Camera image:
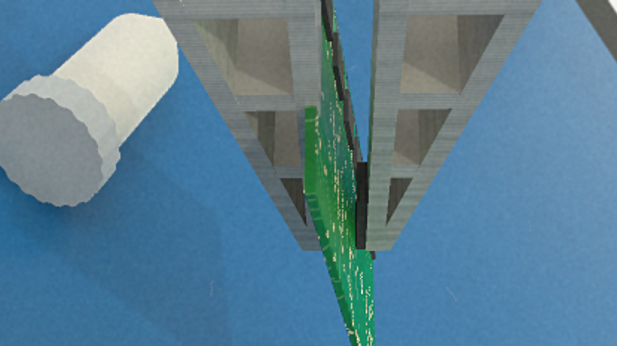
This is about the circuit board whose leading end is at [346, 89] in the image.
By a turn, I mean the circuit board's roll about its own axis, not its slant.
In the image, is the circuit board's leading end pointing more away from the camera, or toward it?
Away
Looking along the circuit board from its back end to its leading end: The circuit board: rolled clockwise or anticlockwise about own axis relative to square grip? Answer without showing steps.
Anticlockwise
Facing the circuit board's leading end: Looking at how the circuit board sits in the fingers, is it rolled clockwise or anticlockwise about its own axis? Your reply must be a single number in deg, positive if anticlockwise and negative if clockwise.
-8
